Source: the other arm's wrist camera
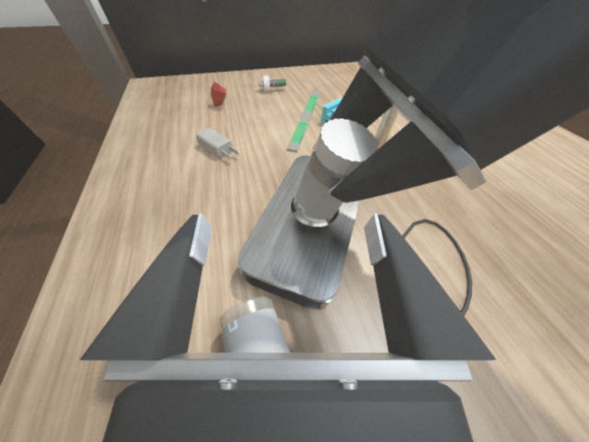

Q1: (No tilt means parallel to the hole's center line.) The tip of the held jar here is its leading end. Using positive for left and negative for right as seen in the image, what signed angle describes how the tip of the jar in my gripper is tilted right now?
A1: 10°
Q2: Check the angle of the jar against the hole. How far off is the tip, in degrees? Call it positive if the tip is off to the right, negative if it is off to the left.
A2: -10°
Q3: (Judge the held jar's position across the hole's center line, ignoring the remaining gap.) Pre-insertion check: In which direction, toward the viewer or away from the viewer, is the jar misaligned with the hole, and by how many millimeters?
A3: Toward the viewer, 8.4 mm
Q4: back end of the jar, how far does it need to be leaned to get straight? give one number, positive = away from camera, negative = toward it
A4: +6°
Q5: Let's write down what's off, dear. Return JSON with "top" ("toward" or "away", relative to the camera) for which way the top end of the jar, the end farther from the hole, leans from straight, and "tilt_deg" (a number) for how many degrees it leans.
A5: {"top": "toward", "tilt_deg": 6}
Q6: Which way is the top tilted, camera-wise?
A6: Toward the camera.
